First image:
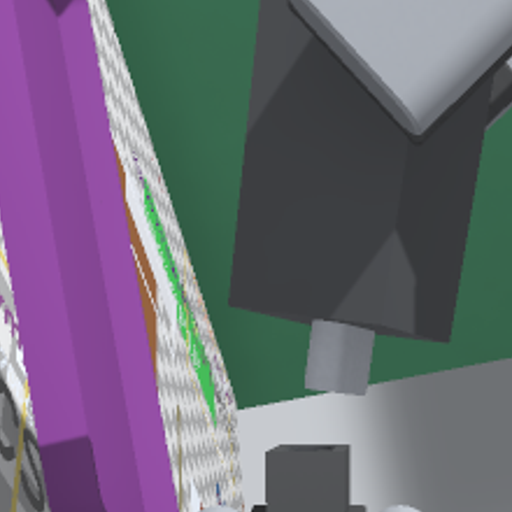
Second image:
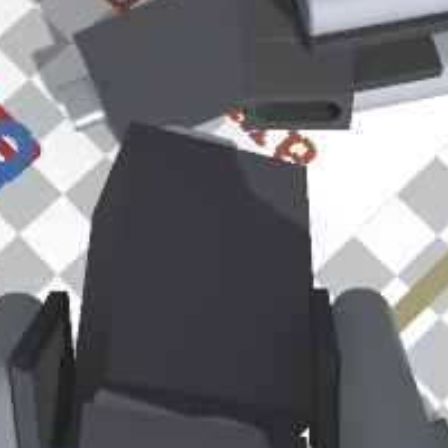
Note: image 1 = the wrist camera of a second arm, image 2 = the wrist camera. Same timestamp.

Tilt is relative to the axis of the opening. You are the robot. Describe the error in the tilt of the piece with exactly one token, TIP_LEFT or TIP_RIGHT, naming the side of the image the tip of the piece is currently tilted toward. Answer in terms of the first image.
TIP_LEFT
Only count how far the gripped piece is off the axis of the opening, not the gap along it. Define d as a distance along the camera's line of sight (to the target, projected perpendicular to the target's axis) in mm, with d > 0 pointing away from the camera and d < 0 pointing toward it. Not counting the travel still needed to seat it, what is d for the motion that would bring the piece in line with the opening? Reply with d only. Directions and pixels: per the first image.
-14.1
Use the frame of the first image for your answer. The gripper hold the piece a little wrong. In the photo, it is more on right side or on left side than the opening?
Right side
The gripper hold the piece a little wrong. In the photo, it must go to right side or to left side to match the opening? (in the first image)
Left side
